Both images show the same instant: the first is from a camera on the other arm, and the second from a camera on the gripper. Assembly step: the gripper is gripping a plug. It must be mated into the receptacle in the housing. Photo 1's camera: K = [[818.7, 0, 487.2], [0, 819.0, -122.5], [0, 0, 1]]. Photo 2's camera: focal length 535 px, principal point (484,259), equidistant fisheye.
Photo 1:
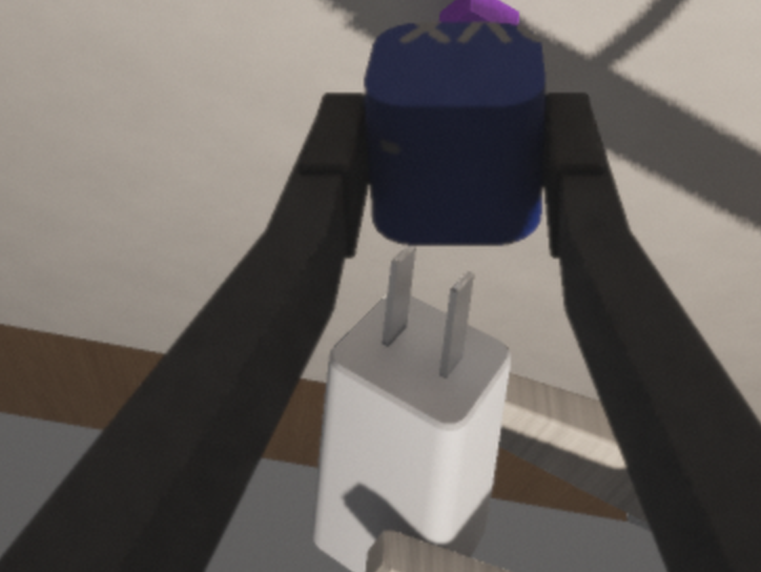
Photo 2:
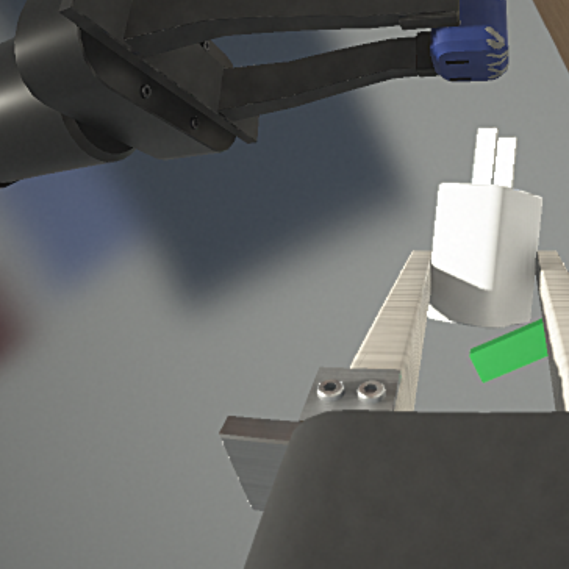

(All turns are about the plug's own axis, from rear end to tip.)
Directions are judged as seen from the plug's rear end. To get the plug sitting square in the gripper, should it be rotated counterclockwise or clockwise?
Clockwise

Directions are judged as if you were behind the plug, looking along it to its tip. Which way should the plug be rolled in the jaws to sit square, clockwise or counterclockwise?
Clockwise

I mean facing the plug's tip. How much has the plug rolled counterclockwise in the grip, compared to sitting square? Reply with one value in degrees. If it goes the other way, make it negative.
-31

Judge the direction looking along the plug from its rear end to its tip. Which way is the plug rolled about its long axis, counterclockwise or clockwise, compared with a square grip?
Counterclockwise
